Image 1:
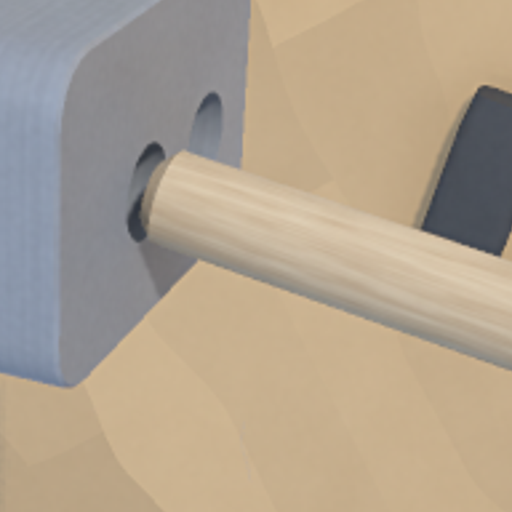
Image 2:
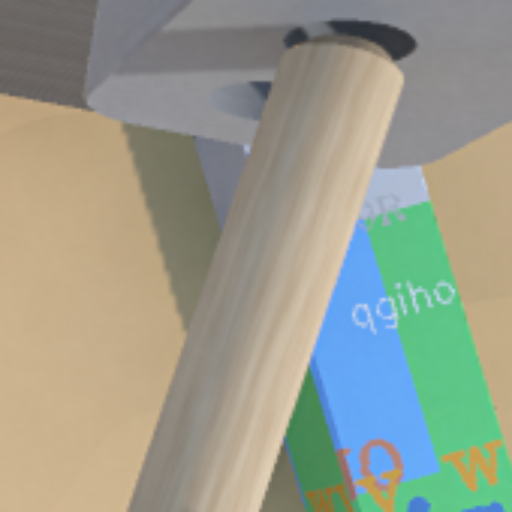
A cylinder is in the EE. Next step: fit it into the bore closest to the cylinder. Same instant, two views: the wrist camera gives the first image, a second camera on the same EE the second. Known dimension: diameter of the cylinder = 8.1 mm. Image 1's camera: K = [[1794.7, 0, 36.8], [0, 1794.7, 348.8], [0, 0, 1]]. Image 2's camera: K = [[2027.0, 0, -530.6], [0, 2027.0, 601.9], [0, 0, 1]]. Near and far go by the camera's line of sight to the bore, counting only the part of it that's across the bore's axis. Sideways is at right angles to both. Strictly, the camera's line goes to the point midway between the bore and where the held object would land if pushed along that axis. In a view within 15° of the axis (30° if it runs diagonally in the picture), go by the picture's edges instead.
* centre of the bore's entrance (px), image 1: [146, 192]
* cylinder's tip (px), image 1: [154, 192]
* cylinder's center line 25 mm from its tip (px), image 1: [442, 292]
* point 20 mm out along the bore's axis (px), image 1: [381, 236]
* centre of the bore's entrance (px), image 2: [349, 43]
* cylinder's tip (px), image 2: [347, 52]
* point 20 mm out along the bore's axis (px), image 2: [303, 328]
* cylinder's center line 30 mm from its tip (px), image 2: [208, 463]
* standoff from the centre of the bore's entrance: 1 mm
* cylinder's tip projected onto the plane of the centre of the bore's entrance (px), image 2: [349, 44]
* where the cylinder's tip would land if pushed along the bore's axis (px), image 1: [147, 190]
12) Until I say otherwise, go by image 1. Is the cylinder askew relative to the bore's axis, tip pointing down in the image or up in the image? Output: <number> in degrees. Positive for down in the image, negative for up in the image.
-8
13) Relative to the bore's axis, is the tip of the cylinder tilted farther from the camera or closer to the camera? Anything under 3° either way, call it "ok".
closer
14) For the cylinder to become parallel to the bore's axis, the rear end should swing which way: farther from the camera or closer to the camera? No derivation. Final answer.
closer
